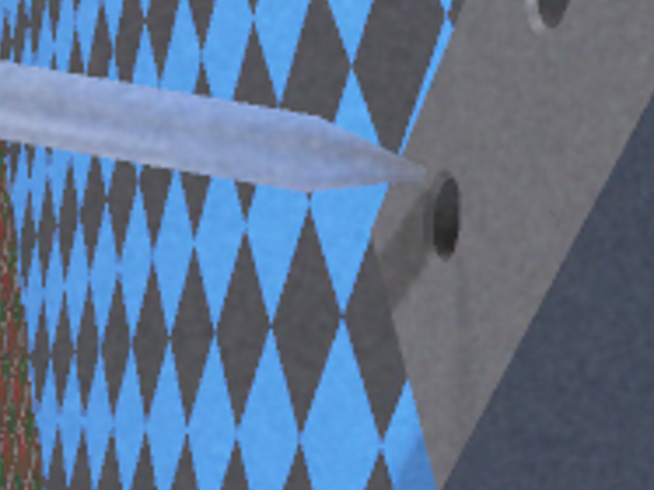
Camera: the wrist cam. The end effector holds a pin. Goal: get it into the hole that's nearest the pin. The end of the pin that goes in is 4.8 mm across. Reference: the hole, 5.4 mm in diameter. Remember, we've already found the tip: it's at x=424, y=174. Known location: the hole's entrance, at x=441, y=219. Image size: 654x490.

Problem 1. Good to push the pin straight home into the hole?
Not yet. Swing the pin's rear end 6 deg toward the bottom of the picture and 9 deg nearer to the camera, pivoting on its tip. Shift the pin 3 mm toward the bottom of the picture and 2 mm further from the camera. Then slide it straight in.
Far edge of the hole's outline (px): x=426, y=218
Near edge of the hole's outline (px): x=457, y=221
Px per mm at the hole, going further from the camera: 5.8
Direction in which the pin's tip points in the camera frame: [0.99, 0.17, 0.00]
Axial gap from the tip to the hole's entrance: 2 mm
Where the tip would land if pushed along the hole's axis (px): x=455, y=176
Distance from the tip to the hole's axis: 3 mm
